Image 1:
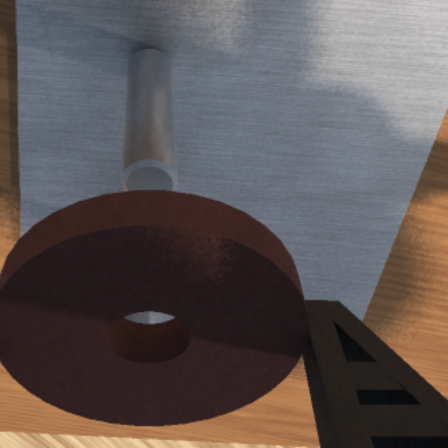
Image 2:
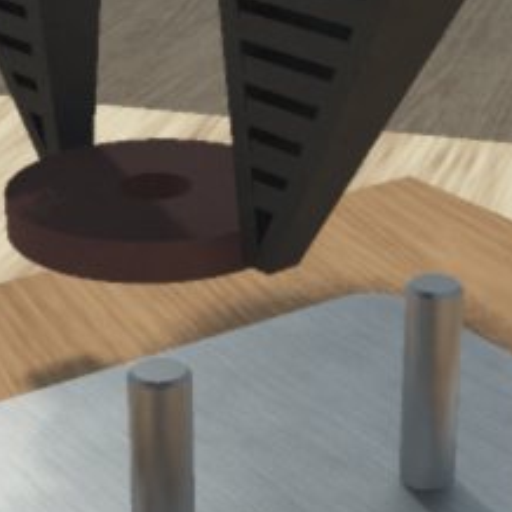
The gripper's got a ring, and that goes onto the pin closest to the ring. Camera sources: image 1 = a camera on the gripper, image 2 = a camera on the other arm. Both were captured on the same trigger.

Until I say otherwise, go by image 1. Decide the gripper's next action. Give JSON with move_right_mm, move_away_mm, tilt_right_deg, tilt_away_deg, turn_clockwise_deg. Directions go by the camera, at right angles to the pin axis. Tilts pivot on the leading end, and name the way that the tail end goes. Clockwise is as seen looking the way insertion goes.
{"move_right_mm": 0.0, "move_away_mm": 0.0, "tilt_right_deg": 0, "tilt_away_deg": 0, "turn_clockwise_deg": 0}
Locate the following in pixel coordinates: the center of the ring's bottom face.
[149, 299]
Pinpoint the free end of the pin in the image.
[149, 184]
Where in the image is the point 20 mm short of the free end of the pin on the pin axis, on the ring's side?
[149, 288]
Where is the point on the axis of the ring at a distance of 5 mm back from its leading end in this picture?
[149, 333]
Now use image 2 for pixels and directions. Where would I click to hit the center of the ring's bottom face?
[155, 225]
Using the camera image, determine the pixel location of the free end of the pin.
[159, 369]
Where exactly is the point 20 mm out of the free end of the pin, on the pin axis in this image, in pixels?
[155, 237]
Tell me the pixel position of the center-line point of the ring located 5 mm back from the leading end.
[154, 191]
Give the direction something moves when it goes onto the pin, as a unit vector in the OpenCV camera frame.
[-0.01, 0.92, 0.38]
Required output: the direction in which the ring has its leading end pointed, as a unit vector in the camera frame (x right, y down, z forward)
[-0.01, 0.92, 0.38]
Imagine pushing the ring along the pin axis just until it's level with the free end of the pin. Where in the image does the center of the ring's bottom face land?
[159, 369]
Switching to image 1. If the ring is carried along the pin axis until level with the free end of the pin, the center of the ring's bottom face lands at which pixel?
[149, 184]
